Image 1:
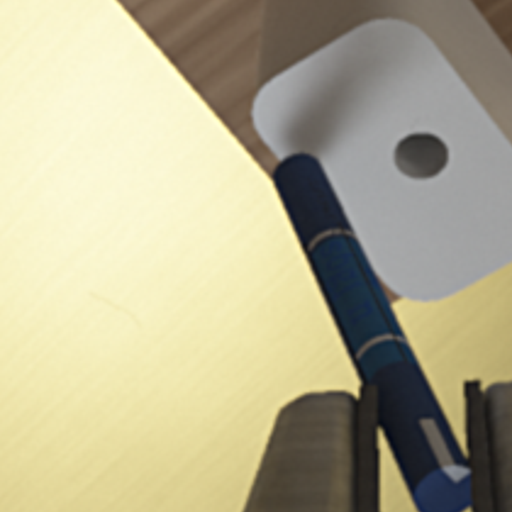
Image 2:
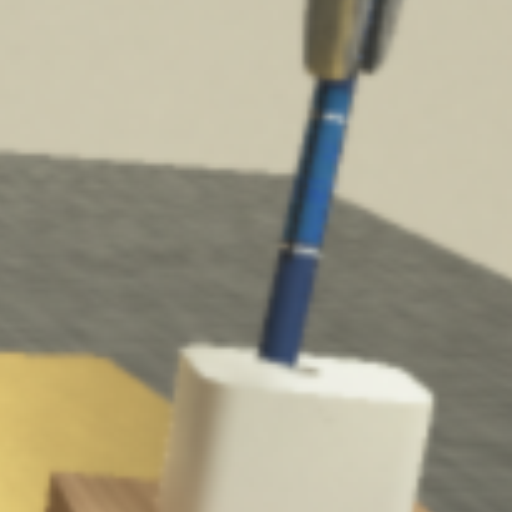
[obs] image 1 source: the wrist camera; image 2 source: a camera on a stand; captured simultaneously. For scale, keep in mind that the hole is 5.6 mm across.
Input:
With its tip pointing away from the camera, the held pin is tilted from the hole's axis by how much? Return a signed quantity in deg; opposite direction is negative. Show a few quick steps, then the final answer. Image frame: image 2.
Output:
If it were straight, the held pin would be seen about 77° from end-on
It's seen about 91° from end-on
Its back end leans 91 - 77 = 14° away from the camera, so its tip points towards the camera
=> -14
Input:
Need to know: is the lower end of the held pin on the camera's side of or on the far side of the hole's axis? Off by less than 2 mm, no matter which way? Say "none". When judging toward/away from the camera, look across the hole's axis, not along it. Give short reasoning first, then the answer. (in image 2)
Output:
Image 2: tip at (275,363), hole at (300,369)
Image 1: tip at (297,176), hole at (421,156)
Let g be the gap along the axis, d the offset away from image 2's camera, and s the offset to the right in image 2
s ≈ -3.3 mm
In image 2 it looks 0.3 mm out along the axis: 0.97 g + 0.23 d = 0.3
In image 1 it looks -12.3 mm across the axis (right is positive): 0.97 d + 0.23 s = -12.3
Solving: g = 3.1 mm, d = -11.9 mm
=> Camera's side
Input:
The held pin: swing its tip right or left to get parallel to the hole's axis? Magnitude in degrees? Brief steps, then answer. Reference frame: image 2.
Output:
Tip at (275,363)
30 mm back along its center line: (324,136)
If it were straight, that would be at (315,135)
The difference has a component of 8.9 px right
At about 7.87 px/mm, that's 8.9 / 7.87 = 1.1 mm
Its back end leans asin(1.1 / 30) = 2° that way, so its tip points left
=> 2° right
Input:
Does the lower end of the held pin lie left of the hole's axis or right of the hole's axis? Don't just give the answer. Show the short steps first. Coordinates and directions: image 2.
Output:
Tip at (275,363), hole at (300,369)
Gap along the axis ≈ 3.1 mm
Pushed straight in, it lands at (272,386)
Its miss has a component of 25.3 px left
Scale that way ≈ 7.62 px/mm
Offset = 25.3 / 7.62 = 3.3 mm
=> Left
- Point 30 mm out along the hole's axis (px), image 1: (432,339)
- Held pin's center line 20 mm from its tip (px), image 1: (348,284)
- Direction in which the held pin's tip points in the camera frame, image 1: [-0.30, -0.47, 0.83]
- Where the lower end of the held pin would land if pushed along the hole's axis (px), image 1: (298,159)
